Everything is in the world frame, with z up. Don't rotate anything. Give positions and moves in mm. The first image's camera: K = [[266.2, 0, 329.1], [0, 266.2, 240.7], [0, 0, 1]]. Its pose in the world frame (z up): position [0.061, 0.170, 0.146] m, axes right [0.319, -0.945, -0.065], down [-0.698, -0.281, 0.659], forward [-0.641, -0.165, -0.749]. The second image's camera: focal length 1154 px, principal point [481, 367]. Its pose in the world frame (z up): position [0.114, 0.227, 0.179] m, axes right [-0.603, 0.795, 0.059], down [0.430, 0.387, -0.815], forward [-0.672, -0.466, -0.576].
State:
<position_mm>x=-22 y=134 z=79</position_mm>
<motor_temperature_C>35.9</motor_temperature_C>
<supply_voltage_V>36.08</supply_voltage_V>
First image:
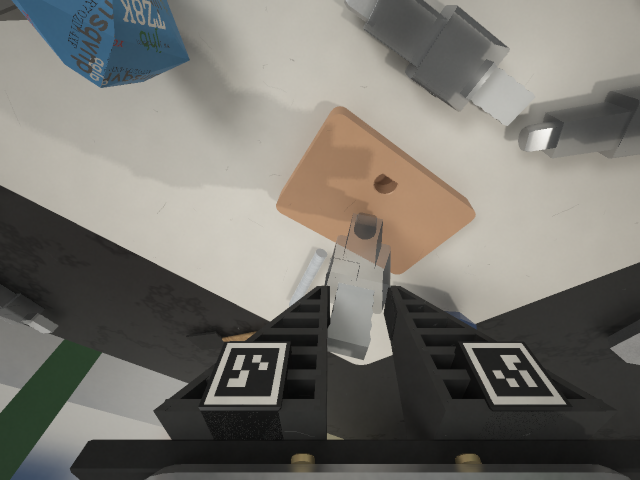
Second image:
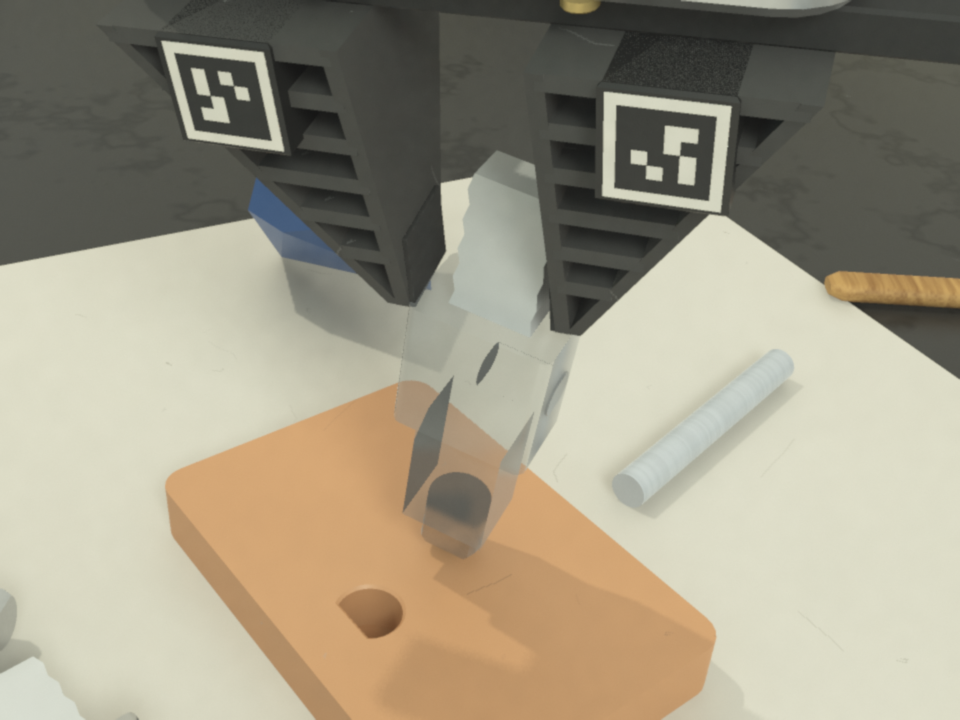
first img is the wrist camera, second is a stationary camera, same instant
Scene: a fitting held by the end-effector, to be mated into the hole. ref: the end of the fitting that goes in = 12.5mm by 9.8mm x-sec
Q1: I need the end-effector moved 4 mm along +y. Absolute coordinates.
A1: x=-22 y=138 z=79

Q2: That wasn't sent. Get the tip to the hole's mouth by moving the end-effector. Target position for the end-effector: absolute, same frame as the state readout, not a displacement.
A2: x=1 y=133 z=77
